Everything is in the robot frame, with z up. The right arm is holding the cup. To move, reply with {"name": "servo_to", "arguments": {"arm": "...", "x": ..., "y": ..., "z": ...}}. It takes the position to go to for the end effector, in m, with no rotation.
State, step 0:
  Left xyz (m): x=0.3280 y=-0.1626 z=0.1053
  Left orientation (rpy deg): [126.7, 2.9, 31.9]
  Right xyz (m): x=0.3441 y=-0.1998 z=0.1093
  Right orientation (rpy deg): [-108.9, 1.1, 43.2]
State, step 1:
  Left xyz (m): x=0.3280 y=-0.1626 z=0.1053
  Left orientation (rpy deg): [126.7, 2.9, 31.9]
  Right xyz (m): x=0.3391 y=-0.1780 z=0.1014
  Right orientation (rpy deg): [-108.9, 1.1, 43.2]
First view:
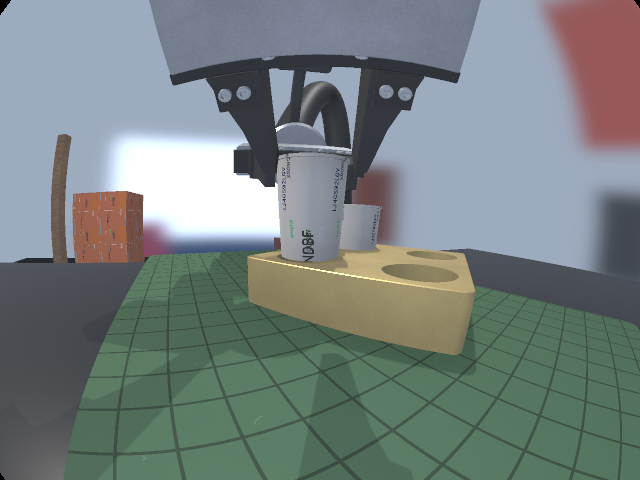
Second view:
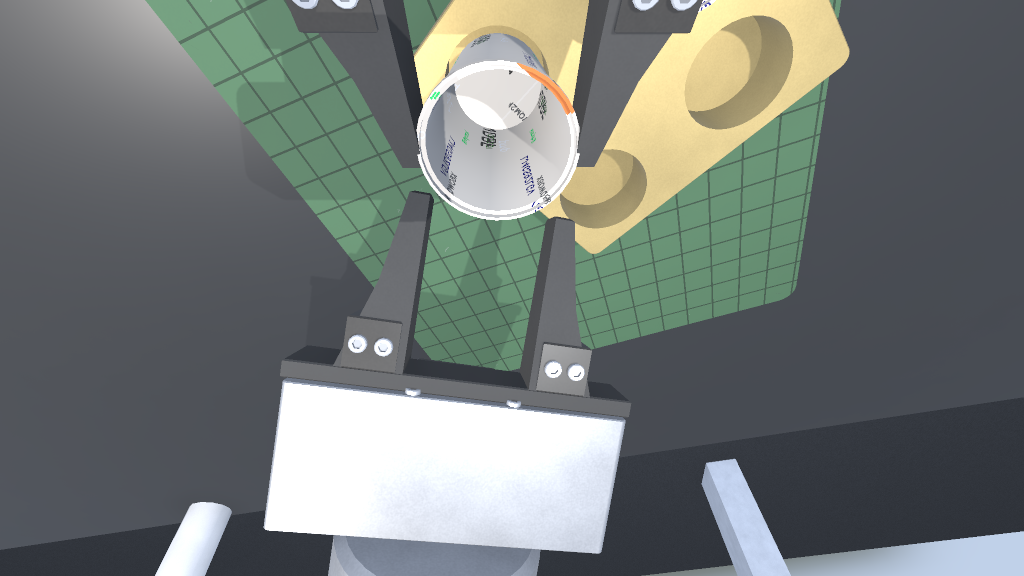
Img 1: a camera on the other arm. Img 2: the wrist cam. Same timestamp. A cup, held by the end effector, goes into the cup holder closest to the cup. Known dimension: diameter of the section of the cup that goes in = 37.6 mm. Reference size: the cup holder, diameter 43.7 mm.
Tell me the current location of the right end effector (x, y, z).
x=0.3391 y=-0.1780 z=0.1014
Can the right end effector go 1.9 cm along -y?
{"name": "servo_to", "arguments": {"arm": "right", "x": 0.3391, "y": -0.1970, "z": 0.1014}}
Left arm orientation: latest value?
[126.7, 2.9, 31.9]
